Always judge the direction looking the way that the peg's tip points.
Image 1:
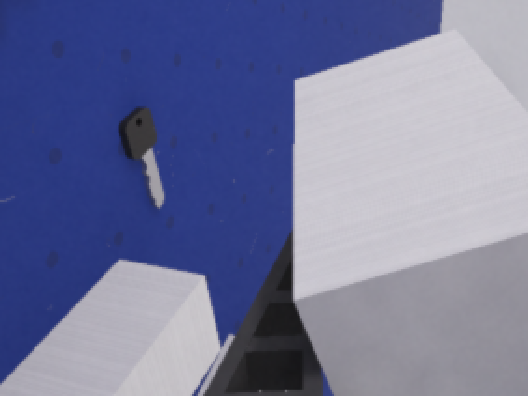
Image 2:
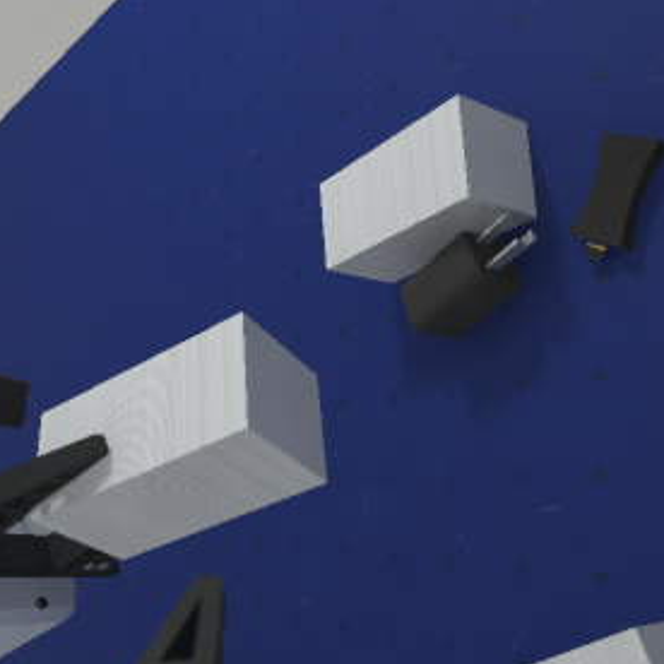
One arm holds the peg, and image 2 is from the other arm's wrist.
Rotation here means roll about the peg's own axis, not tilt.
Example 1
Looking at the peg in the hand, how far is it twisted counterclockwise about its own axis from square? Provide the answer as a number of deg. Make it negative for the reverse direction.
+17
